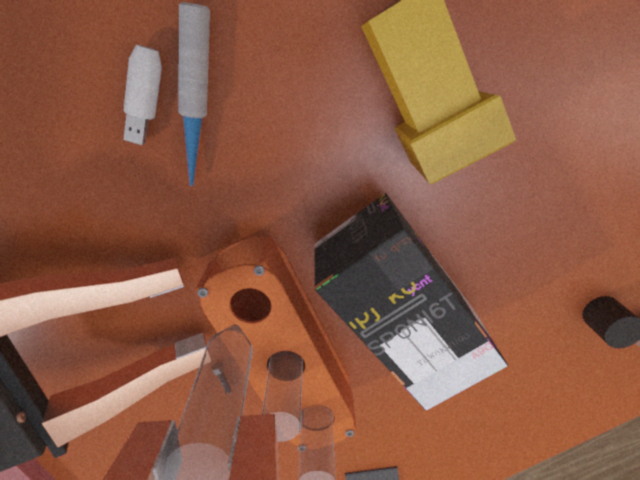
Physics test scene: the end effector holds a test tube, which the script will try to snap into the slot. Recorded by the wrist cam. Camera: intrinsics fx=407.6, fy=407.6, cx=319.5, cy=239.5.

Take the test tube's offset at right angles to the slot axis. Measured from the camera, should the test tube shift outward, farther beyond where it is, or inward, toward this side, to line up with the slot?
Outward
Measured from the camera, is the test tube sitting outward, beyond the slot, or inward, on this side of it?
Inward
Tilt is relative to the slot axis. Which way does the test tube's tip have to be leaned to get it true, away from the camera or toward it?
Toward
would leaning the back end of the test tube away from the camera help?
yes
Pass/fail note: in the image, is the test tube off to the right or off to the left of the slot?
Off to the left
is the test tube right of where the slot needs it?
no
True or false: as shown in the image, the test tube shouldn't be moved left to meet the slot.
True
